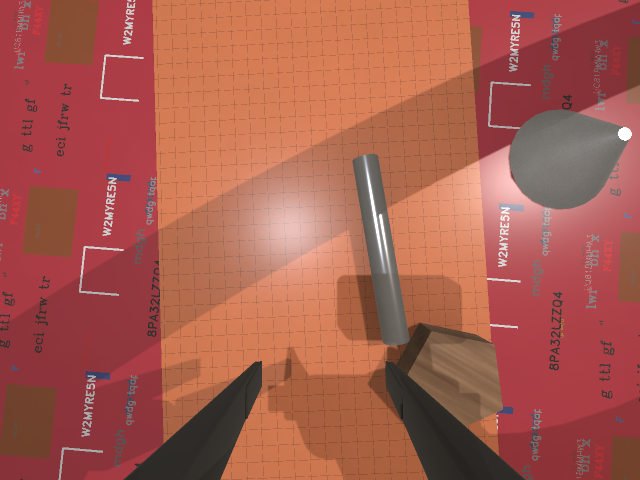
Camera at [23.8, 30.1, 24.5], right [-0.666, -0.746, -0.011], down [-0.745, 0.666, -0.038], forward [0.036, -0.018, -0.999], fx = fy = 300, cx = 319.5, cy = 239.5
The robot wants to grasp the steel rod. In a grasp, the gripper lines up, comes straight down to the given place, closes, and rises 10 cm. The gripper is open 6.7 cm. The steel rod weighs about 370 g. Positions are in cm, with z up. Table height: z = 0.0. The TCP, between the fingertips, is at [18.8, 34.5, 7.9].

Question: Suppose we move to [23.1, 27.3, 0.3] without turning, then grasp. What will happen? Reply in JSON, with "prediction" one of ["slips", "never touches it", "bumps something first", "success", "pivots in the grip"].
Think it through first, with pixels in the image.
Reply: Open fingertips: [313, 234] and [396, 234]
Their height above the table: 0.3 cm
Way in: clear.
The fingers overlap it by 1.8 cm from their tips.
Width at the pads: 2.3 cm
Once gripped, the pads press on it about 5° from head-on.
Weight: about 370 g
Center of mass: [380, 248], 1.2 cm horizontally from the middle of where it's gripped
The pads can hold that.
Answer: {"prediction": "success"}

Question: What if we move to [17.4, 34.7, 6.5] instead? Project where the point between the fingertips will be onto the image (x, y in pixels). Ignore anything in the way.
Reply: [337, 384]

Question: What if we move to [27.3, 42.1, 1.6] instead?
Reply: [174, 321]

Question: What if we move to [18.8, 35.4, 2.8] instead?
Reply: [313, 353]

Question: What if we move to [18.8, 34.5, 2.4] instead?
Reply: [323, 342]

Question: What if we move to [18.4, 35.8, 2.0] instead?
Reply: [314, 356]

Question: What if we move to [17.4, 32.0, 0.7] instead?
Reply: [359, 328]

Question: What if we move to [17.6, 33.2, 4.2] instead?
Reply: [349, 351]
